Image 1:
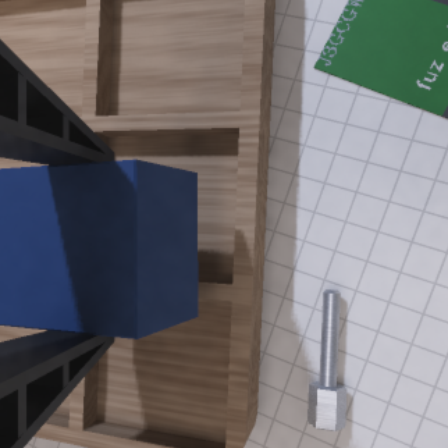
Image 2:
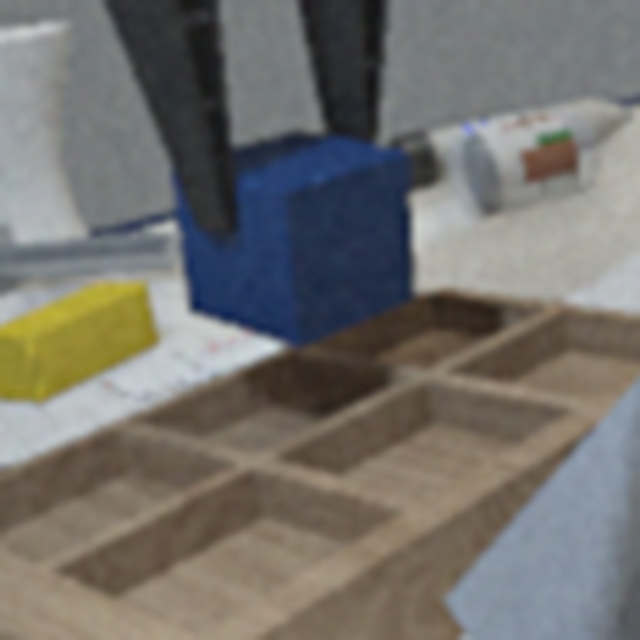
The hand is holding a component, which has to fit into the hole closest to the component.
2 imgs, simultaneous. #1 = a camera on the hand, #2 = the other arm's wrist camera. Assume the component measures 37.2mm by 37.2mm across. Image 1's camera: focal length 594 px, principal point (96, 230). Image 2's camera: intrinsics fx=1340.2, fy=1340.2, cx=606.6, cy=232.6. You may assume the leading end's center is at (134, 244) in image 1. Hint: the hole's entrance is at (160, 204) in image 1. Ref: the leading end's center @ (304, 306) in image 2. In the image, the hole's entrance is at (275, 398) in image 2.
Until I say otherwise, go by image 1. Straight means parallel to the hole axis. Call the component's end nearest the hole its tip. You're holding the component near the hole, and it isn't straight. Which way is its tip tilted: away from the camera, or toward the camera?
toward
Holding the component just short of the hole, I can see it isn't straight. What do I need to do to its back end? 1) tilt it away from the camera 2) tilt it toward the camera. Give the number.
2
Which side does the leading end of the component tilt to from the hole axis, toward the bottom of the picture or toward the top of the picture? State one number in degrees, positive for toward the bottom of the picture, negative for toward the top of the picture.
-1
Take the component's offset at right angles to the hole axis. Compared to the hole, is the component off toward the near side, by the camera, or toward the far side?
Toward the far side, 1 mm.
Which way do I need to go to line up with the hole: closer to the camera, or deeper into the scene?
Closer to the camera.
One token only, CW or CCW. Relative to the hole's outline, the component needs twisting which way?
CW
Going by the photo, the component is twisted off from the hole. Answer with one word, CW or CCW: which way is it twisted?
CCW
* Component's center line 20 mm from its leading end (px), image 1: (97, 246)
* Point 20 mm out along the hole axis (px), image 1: (139, 200)
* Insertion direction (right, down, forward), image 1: [0.39, 0.01, 0.92]
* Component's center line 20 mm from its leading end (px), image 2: (297, 225)
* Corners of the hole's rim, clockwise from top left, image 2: (134, 420), (289, 352), (412, 376), (257, 454)
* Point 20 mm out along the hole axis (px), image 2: (258, 317)
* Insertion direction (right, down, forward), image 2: [0.12, 0.96, 0.26]
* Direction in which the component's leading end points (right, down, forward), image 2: [0.01, 0.95, 0.32]
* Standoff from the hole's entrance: 19 mm
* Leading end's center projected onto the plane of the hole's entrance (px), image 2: (318, 380)
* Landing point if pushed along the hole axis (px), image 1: (154, 243)
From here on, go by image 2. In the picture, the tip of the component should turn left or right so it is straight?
right
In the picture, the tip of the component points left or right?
left
